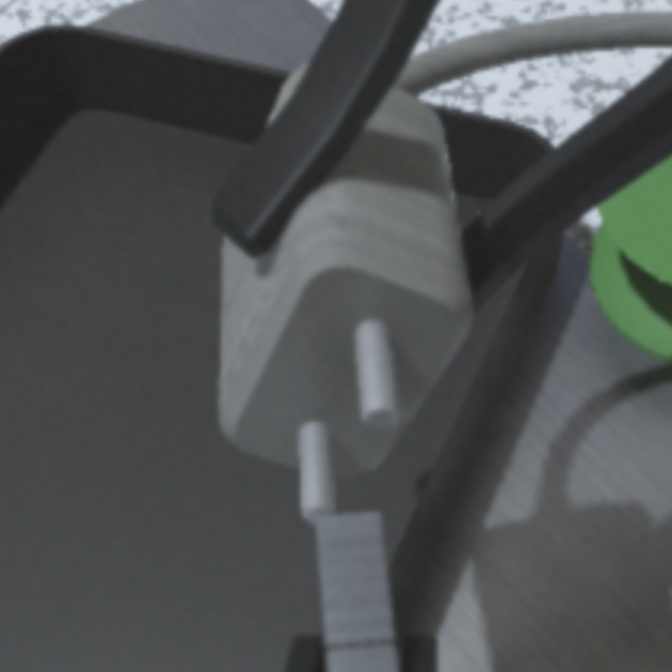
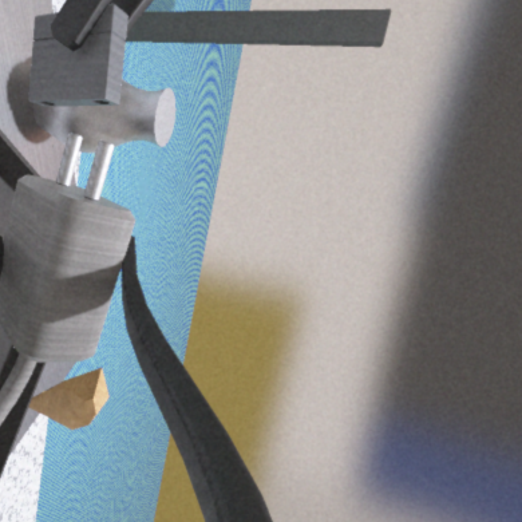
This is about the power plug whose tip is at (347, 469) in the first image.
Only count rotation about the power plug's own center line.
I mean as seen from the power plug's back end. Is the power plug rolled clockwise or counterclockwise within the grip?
Clockwise

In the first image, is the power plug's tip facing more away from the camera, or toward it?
Toward

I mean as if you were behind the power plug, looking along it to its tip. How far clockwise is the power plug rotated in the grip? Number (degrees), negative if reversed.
30.8

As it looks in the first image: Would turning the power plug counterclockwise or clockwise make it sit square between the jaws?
Clockwise
